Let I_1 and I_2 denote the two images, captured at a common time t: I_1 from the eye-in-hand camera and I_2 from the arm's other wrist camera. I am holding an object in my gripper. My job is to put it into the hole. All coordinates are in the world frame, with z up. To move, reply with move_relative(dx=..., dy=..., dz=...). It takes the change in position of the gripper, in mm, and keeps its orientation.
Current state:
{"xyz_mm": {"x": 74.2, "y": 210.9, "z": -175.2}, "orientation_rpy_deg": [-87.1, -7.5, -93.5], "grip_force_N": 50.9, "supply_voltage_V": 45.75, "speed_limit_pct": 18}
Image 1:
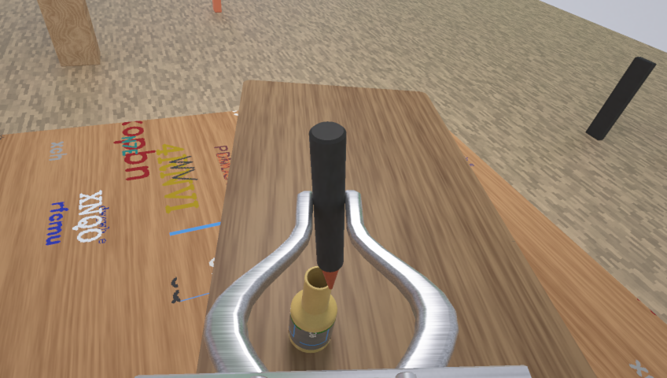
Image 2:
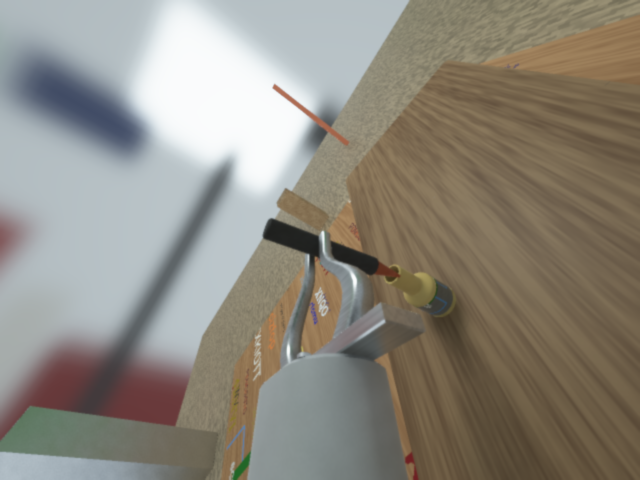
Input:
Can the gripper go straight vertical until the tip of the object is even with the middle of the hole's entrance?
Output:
move_relative(dx=0.0, dy=0.0, dz=-0.3)

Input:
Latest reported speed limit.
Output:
18%
